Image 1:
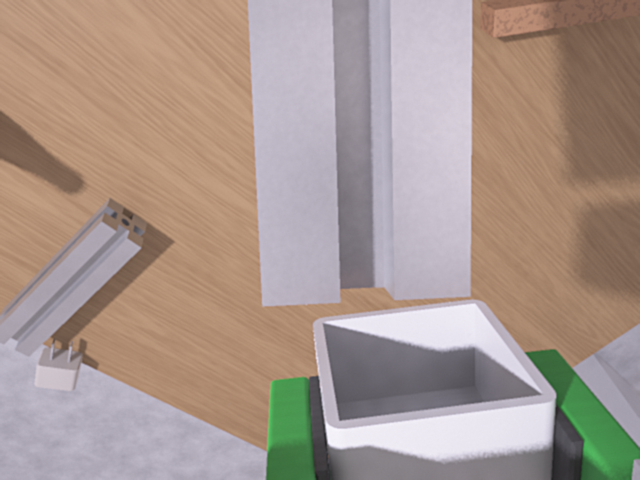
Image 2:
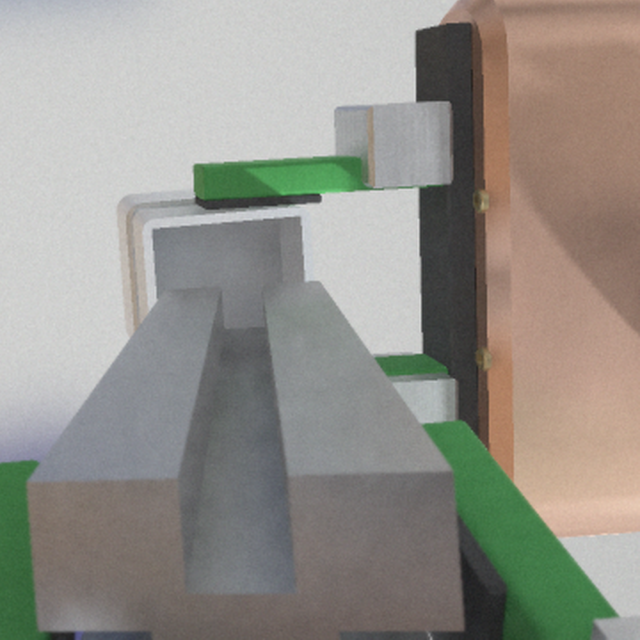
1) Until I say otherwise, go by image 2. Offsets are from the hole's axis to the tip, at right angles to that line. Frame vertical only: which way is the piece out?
Toward the bottom

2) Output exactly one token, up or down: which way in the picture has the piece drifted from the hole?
down

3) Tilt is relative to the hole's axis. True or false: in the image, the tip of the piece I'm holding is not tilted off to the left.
True

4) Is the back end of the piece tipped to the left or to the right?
left

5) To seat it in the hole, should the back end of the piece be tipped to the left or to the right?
right

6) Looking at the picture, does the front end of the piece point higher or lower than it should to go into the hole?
lower
